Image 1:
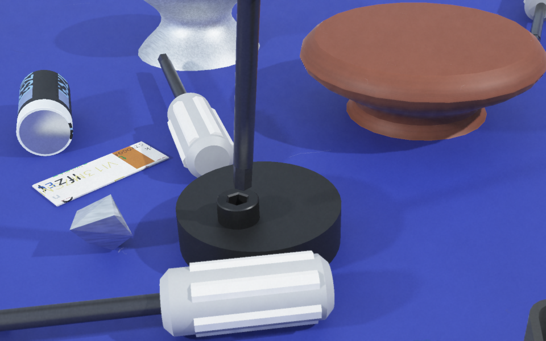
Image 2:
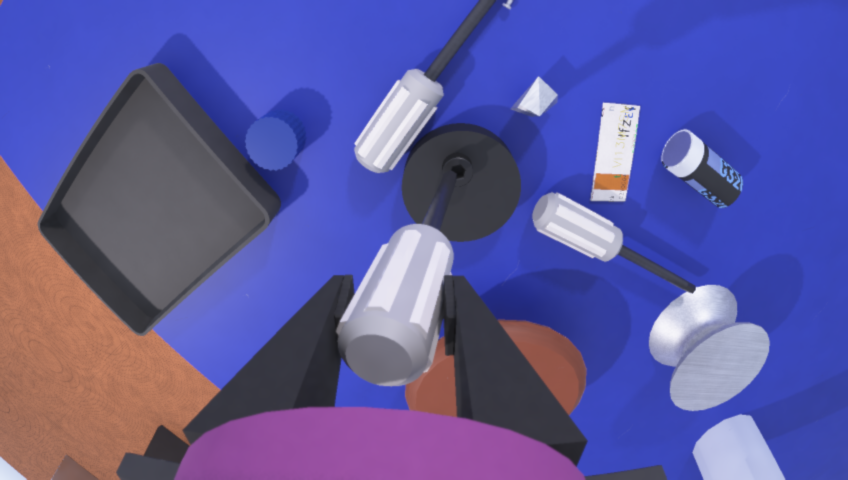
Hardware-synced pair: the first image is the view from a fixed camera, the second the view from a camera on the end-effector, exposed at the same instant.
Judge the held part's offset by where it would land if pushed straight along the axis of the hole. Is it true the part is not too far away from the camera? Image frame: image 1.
Yes
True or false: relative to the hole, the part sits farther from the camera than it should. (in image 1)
False
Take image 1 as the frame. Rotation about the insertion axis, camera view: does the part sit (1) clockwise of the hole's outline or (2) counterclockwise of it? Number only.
2
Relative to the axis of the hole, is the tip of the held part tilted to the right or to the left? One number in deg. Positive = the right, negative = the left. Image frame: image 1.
-4
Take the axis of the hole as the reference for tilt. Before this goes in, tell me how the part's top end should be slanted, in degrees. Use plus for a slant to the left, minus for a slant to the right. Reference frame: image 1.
+4°
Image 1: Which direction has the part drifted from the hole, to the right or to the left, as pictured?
It has drifted to the right.
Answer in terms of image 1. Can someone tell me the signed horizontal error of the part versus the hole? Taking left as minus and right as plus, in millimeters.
+2.0 mm
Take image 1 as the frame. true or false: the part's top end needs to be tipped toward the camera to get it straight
false
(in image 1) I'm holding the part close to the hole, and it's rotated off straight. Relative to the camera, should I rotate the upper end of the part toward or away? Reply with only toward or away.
away
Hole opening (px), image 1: [237, 198]
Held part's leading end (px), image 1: [242, 185]
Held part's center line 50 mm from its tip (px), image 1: [246, 62]
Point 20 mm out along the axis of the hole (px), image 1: [234, 151]
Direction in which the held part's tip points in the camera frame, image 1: [-0.05, 0.79, 0.61]
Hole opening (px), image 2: [457, 172]
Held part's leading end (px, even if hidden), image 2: [450, 176]
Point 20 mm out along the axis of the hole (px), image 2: [459, 187]
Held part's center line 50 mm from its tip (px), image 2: [434, 217]
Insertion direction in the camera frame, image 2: [0.02, -0.48, 0.88]
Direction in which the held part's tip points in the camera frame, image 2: [0.18, -0.44, 0.88]
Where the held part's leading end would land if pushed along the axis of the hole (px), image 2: [450, 171]
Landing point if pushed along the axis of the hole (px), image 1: [243, 203]
